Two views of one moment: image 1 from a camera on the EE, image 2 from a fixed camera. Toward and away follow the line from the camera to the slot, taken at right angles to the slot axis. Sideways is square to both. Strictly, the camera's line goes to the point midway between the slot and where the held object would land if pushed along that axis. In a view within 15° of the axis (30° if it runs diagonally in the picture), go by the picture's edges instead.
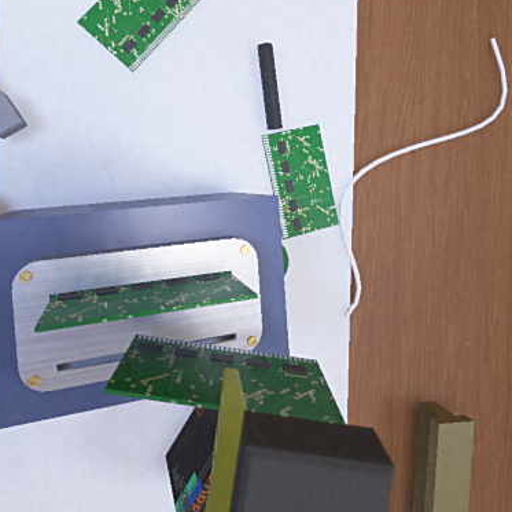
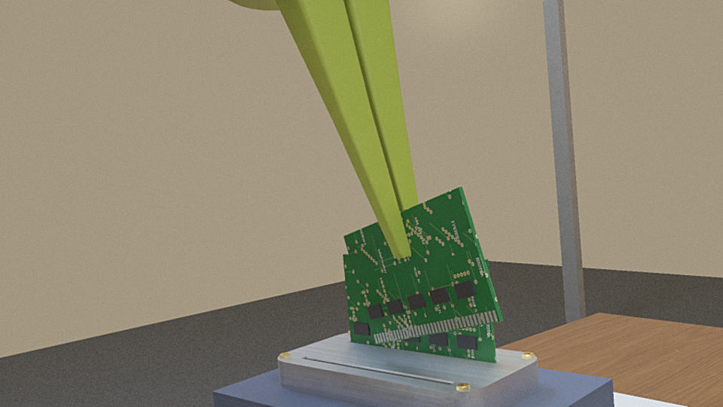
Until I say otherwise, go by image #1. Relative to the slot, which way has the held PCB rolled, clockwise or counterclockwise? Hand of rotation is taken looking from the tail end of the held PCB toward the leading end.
clockwise
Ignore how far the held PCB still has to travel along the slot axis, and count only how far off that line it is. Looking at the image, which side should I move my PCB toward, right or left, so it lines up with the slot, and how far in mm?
Left, 29 mm
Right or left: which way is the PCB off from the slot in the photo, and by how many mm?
Right, 29 mm
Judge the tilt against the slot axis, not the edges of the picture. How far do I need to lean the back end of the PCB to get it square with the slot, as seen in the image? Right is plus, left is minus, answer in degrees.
14°
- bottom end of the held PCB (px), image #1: (226, 348)
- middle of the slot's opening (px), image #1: (150, 351)
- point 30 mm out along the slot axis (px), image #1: (157, 382)
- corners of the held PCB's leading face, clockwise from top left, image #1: (140, 334), (312, 359), (312, 362), (139, 338)
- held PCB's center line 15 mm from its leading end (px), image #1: (226, 364)
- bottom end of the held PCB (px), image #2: (432, 334)
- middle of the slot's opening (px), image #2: (371, 369)
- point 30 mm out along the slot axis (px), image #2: (364, 292)
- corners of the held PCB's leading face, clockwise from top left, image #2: (376, 344), (380, 343), (500, 321), (496, 322)
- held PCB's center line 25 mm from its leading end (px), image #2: (412, 267)
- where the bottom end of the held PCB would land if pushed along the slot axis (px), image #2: (435, 378)
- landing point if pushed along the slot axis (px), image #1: (217, 335)
